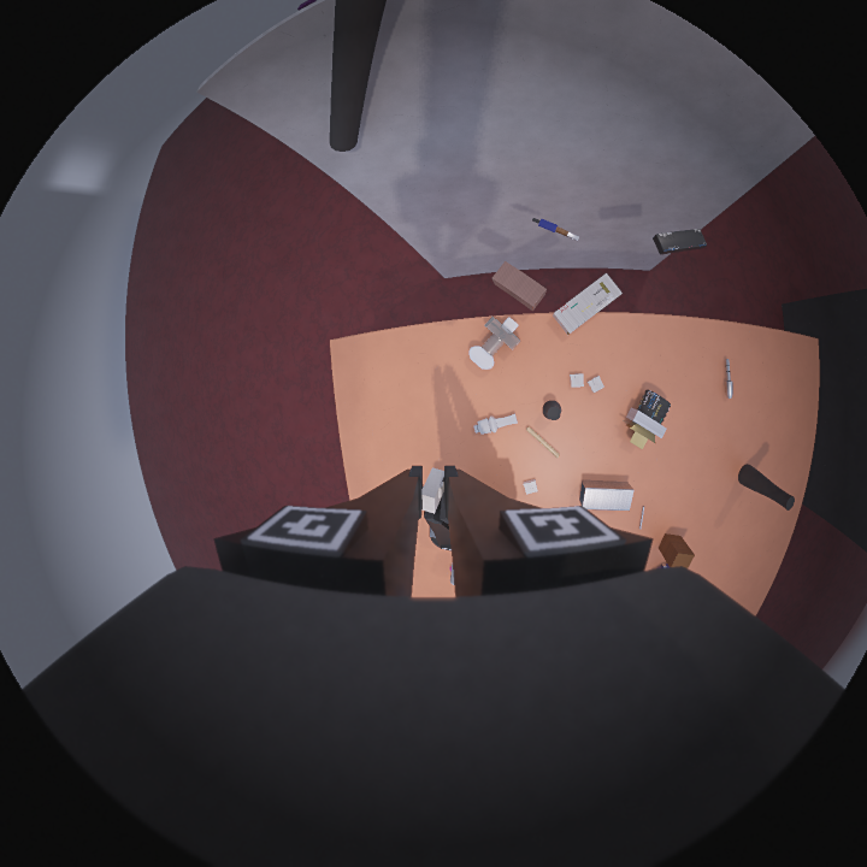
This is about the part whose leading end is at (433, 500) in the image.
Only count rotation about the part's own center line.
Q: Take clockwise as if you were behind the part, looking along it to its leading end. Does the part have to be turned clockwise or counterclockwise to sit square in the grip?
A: Counterclockwise
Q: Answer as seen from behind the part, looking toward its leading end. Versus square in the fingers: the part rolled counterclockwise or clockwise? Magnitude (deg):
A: Clockwise, 20°
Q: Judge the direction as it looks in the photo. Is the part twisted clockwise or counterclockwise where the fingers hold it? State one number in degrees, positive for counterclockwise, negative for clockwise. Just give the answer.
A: -20
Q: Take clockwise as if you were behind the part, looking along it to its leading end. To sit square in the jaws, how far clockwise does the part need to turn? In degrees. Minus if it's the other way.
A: -20
